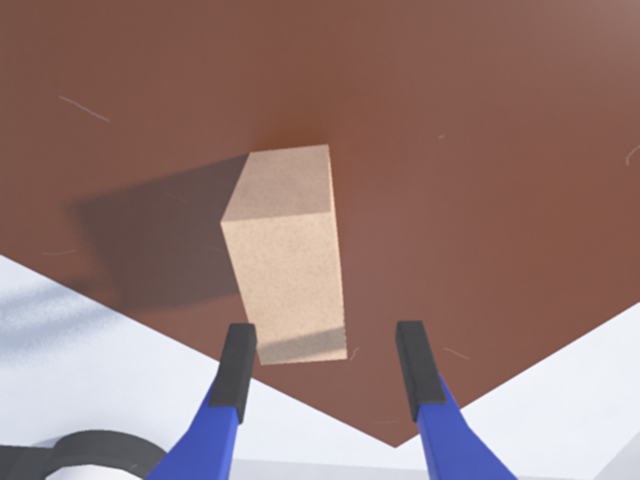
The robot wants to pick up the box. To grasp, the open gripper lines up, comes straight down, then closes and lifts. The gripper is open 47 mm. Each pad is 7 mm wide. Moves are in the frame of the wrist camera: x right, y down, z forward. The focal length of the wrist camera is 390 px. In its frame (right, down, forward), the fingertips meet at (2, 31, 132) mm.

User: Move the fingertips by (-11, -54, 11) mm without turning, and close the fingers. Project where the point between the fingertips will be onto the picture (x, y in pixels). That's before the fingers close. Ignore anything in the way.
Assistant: (295, 178)

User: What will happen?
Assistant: It's held firmly, and lifts cleanly.

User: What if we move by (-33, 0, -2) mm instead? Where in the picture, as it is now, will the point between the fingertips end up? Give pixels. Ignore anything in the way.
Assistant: (227, 332)

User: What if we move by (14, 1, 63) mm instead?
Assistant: (351, 304)
